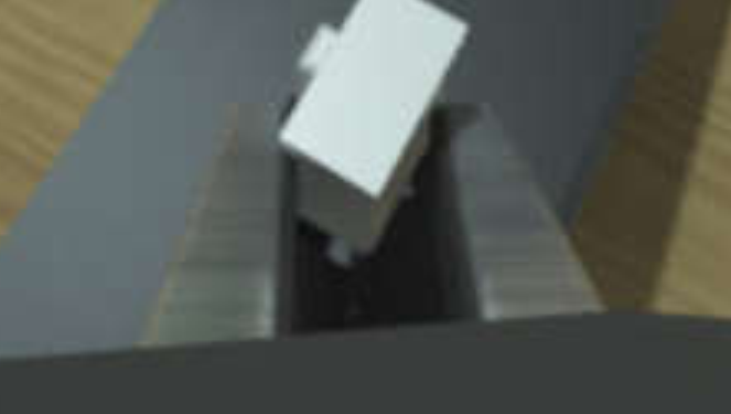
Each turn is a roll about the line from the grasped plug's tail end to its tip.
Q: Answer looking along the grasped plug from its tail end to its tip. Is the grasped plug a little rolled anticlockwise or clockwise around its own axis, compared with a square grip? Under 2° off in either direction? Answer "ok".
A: clockwise

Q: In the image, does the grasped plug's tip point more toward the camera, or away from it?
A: away
